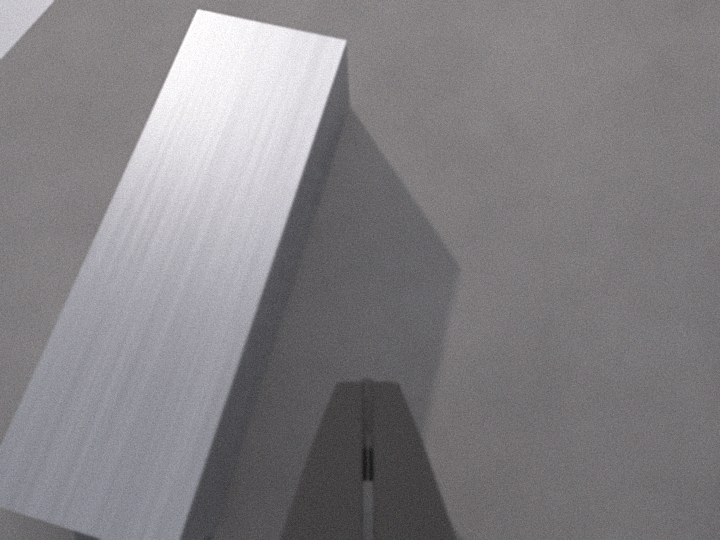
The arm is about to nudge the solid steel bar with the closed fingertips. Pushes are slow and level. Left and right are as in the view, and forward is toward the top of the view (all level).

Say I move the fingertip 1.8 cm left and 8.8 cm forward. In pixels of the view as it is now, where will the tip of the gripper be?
(303, 78)

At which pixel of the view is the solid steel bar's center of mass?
(206, 257)

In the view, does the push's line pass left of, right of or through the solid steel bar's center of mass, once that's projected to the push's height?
Right of it

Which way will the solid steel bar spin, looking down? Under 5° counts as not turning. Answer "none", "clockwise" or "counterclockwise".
counterclockwise

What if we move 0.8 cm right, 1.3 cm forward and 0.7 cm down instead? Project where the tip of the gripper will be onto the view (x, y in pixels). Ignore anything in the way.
(396, 342)
